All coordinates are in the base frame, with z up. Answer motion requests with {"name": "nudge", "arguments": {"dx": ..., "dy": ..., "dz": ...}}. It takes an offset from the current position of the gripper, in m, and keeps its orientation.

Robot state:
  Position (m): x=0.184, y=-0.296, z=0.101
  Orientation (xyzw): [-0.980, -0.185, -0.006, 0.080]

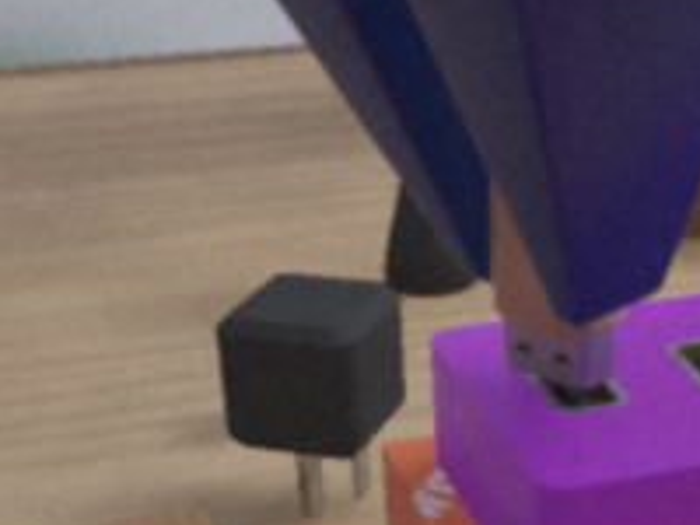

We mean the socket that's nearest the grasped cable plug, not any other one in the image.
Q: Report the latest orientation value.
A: [-0.980, -0.185, -0.006, 0.080]
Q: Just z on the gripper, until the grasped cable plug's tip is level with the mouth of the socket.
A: {"name": "nudge", "arguments": {"dx": 0.000, "dy": 0.000, "dz": -0.002}}
